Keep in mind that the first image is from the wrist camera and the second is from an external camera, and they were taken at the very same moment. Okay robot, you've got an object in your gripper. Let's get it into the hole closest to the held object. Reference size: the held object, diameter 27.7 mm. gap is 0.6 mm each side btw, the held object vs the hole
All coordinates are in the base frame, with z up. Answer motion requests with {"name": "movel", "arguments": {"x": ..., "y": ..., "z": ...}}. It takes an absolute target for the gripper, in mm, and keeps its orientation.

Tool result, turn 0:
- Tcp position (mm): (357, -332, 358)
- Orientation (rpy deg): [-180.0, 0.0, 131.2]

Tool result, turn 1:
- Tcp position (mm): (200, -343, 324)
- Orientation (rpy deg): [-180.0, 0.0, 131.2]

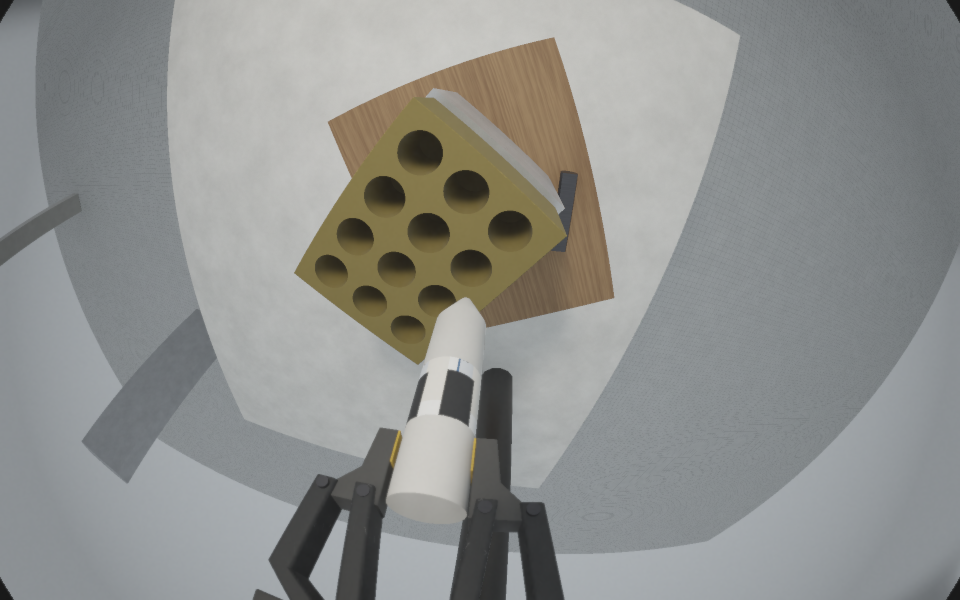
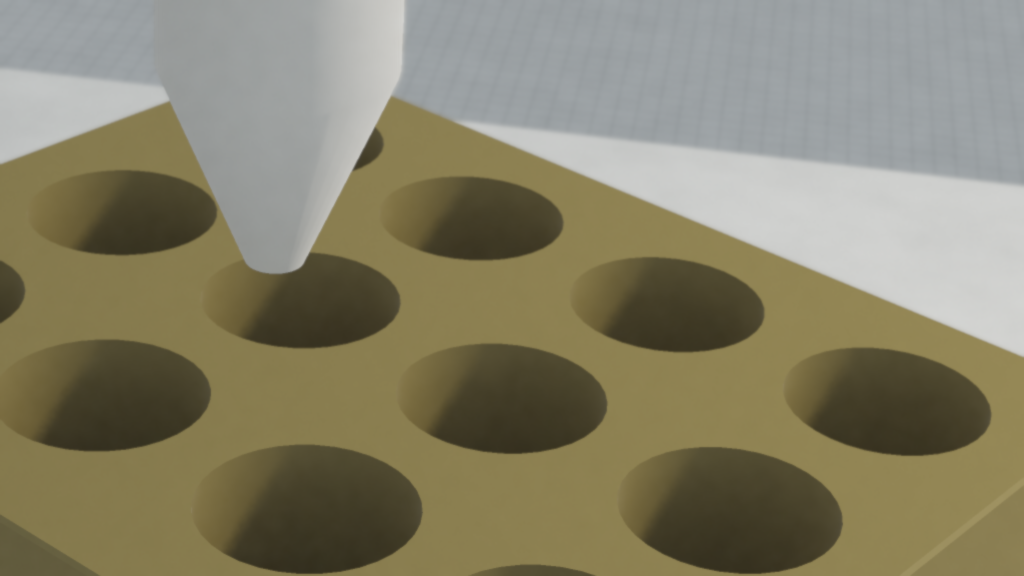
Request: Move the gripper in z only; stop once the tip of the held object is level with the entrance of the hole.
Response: {"name": "movel", "arguments": {"x": 200, "y": -343, "z": 289}}

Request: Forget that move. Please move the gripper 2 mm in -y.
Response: {"name": "movel", "arguments": {"x": 200, "y": -345, "z": 324}}
